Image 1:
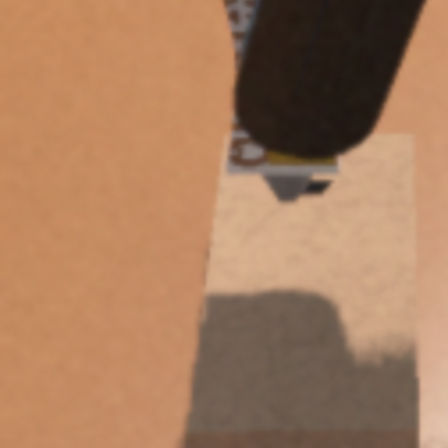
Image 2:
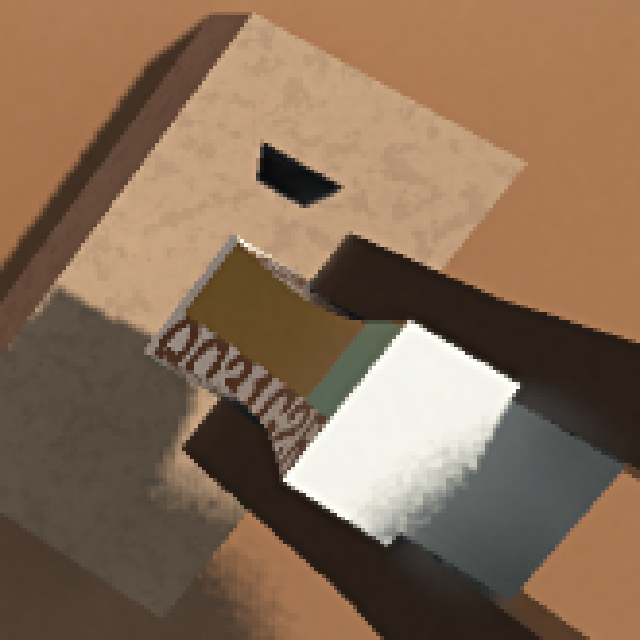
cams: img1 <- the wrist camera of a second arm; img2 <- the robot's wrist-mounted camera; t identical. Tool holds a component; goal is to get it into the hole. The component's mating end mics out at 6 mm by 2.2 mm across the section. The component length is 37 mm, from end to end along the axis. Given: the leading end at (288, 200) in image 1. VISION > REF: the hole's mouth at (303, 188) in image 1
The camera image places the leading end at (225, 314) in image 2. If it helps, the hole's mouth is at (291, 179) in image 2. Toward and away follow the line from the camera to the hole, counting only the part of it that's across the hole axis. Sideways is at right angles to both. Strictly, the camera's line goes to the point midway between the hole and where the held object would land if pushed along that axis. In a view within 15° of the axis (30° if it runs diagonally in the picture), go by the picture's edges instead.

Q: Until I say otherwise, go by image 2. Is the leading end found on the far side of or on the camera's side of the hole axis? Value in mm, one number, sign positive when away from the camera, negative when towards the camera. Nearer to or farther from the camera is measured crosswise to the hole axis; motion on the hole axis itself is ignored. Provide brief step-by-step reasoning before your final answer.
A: Image 2: leading end at (225, 314), hole at (291, 179)
Image 1: leading end at (288, 200), hole at (303, 188)
Let g be the gap along the axis, d the offset away from image 2's camera, and s the offset downward in image 2
s ≈ 12.9 mm
In image 2 it looks -0.5 mm out along the axis: 0.35 g + 0.93 d - 0.13 s = -0.5
In image 1 it looks -1.3 mm out along the axis: 0.77 g + 0.01 d - 0.64 s = -1.3
Solving: g = 9.1 mm, d = -2.1 mm
Answer: -2.1
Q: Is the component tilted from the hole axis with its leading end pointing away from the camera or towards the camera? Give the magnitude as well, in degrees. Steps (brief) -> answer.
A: If it were straight, the component would be seen about 21° from end-on
It's seen about 21° from end-on
Its tail end leans 21 - 21 = 0°
Answer: 0 degrees
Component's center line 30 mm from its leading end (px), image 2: (395, 427)
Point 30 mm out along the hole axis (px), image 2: (471, 237)
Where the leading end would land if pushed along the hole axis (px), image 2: (191, 291)
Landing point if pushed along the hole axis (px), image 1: (291, 258)
